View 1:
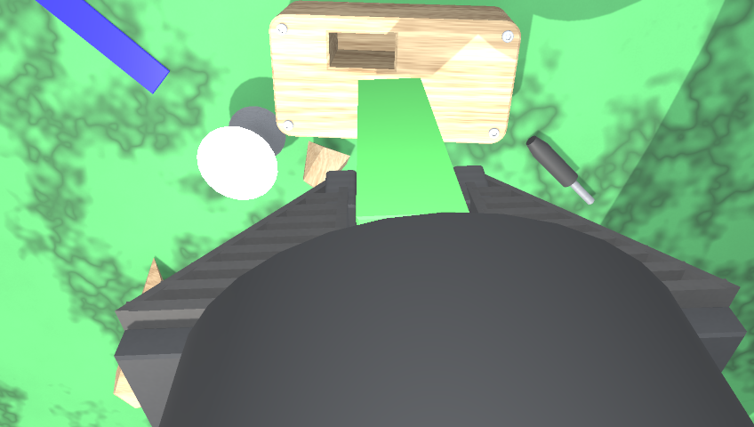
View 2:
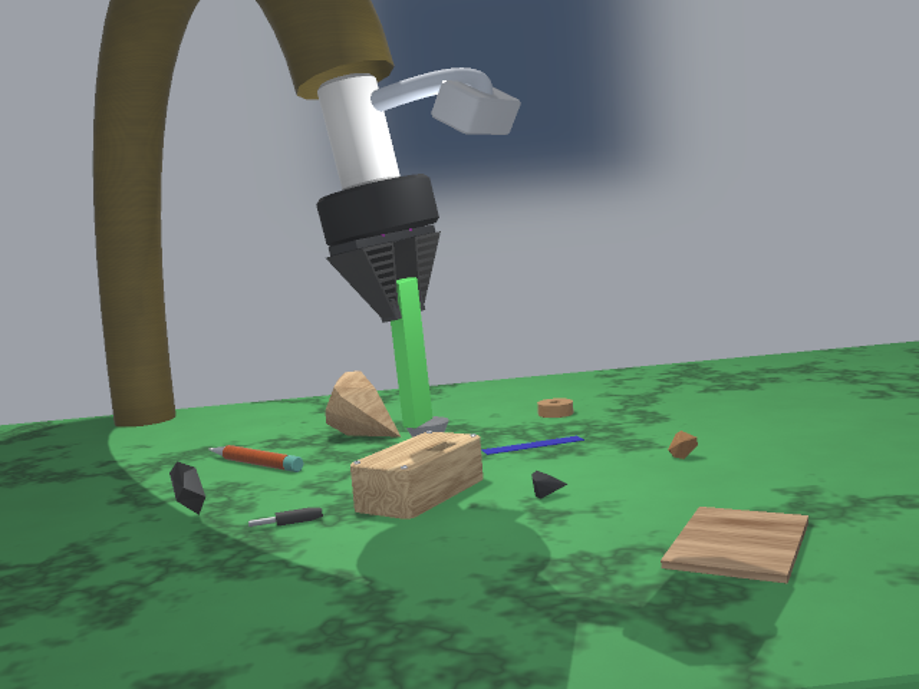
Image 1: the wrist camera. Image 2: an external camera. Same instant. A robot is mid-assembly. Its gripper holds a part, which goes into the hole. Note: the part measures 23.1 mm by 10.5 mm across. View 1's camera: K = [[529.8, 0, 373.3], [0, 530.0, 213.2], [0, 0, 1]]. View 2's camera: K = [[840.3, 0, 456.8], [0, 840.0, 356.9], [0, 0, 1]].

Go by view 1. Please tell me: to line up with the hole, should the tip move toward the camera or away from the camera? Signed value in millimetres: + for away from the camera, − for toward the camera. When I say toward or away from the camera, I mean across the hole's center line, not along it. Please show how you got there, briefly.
View 1: tip at (389, 92), hole at (361, 51)
View 2: tip at (418, 423), hole at (441, 446)
Let g be the gap along the axis, d the offset away from view 1's camera, and s the offset to the right in view 1
s ≈ 13.4 mm
In view 1 it looks 10.8 mm out along the axis: 0.25 g + 0.96 d - 0.12 s = 10.8
In view 2 it looks 17.5 mm out along the axis: 0.97 g + 0.17 d - 0.17 s = 17.5
Solving: g = 19.0 mm, d = 8.0 mm
Final answer: -8.0

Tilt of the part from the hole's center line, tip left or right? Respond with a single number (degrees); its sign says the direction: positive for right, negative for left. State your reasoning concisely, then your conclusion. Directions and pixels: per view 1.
Tip at (389, 92)
50 mm back along its center line: (397, 142)
If it were straight, that would be at (384, 145)
The difference has a component of 12.2 px right
At about 3.39 px/mm, that's 12.2 / 3.39 = 3.6 mm
Its back end leans asin(3.6 / 50) = 4° that way, so its tip points left
Final answer: -4

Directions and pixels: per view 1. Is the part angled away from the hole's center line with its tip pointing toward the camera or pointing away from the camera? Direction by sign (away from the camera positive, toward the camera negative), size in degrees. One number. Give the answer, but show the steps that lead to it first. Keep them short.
If it were straight, the part would be seen about 18° from end-on
It's seen about 17° from end-on
Its back end leans 18 - 17 = 1° toward the camera, so its tip points away from the camera
Final answer: +1

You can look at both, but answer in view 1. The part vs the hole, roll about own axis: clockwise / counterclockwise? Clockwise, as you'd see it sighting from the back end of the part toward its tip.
Counterclockwise

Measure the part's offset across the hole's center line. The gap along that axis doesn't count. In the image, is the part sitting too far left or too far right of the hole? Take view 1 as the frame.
Right

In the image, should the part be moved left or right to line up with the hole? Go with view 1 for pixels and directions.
Left
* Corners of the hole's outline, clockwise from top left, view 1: (328, 32), (395, 34), (394, 70), (329, 67)
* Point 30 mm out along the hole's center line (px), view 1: (355, 72)
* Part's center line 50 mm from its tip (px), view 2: (410, 354)
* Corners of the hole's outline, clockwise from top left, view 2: (423, 449), (443, 440), (459, 442), (439, 451)
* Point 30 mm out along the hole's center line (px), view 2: (438, 405)
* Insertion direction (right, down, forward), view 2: [0.08, 0.99, 0.14]
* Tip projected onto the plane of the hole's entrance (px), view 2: (420, 449)
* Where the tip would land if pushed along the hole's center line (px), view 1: (390, 77)
